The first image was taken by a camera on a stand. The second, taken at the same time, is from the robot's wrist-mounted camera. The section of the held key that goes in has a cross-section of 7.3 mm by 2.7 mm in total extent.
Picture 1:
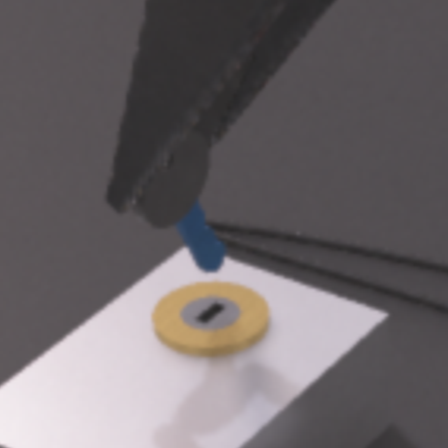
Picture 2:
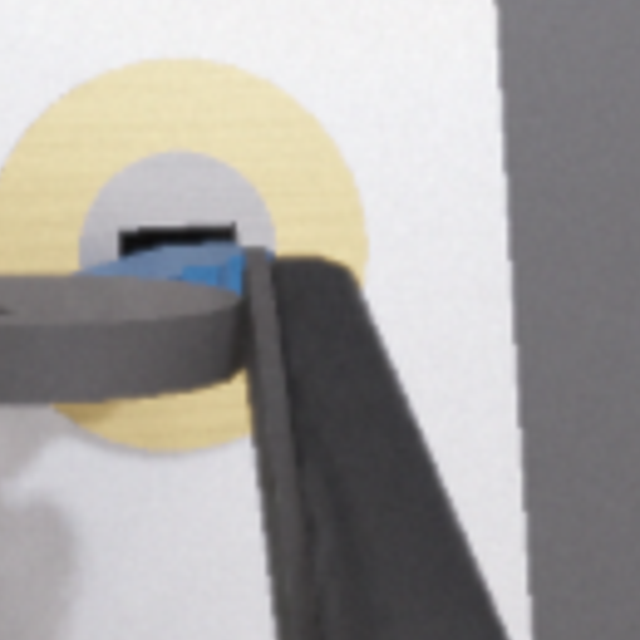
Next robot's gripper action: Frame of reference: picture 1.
Swing the held key's rear end 13° right and 23° to the far side, pivoting on its tip. Turn it 4° counterclockwise, as seen from its rear end. Shift the held key 2.0 mm left and 1.1 mm to the near side. Then slide it straight in.
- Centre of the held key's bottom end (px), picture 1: (216, 265)
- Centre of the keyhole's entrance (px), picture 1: (210, 313)
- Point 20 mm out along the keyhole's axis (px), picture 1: (204, 236)
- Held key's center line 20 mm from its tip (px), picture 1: (190, 215)
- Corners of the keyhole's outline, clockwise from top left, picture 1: (193, 319), (215, 302), (227, 306), (205, 324)
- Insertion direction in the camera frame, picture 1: [0.10, 0.91, 0.40]
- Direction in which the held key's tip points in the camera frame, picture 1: [0.34, 0.64, 0.69]
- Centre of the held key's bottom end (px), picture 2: (236, 266)
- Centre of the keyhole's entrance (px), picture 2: (178, 251)
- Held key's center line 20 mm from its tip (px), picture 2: (125, 301)
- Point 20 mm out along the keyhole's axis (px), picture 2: (221, 253)
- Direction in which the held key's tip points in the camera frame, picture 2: [0.26, 0.08, 0.96]
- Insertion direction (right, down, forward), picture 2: [-0.20, 0.16, 0.97]
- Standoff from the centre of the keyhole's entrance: 11.6 mm
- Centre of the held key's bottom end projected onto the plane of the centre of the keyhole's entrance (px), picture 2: (210, 263)
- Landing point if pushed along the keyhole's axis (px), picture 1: (219, 310)
